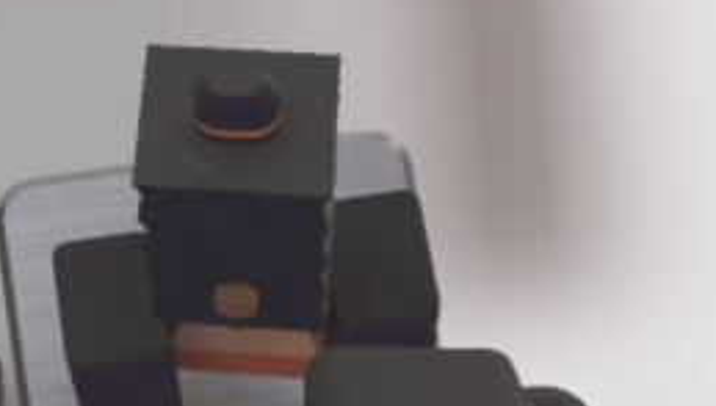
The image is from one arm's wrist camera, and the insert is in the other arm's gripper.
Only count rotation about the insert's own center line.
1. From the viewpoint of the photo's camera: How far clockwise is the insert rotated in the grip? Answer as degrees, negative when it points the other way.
13
